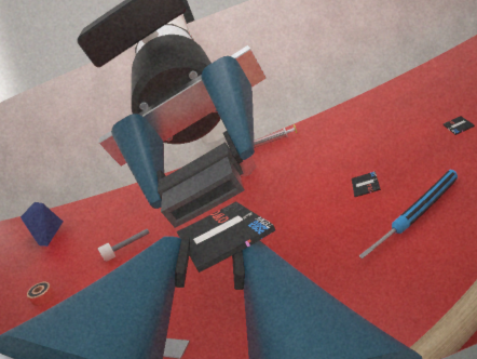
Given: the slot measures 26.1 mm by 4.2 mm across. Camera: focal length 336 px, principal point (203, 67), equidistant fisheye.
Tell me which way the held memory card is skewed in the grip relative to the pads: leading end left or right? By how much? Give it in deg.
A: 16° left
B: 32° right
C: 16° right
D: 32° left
A

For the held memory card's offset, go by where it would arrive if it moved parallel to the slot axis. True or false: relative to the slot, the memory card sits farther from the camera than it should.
True

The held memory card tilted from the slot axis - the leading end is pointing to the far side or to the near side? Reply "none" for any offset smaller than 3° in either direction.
Far side

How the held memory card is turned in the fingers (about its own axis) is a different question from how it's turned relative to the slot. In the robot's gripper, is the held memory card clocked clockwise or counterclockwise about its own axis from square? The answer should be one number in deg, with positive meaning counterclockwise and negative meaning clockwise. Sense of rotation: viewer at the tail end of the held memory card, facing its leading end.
+26

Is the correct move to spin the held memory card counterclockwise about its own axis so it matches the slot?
Yes

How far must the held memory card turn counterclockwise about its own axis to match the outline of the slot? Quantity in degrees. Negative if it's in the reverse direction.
+10

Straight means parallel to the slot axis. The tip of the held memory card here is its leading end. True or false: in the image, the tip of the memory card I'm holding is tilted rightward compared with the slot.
False

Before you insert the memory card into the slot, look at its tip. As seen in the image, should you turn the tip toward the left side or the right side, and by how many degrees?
The right side, 12 degrees

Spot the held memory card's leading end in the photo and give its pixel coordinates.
(207, 218)

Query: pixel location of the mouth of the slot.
(202, 201)

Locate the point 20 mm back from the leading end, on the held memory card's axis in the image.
(224, 236)

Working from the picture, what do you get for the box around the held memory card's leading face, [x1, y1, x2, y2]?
[176, 201, 238, 236]

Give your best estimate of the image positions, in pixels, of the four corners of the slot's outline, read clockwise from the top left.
(170, 213), (229, 181), (235, 189), (176, 220)

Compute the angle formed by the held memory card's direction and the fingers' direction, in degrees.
18°

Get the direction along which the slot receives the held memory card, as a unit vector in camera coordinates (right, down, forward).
[-0.07, -0.17, 0.98]

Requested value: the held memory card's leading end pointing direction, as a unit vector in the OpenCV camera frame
[-0.24, 0.16, 0.96]

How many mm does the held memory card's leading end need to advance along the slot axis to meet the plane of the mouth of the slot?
8 mm

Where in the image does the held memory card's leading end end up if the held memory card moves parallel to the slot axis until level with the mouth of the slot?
(205, 206)
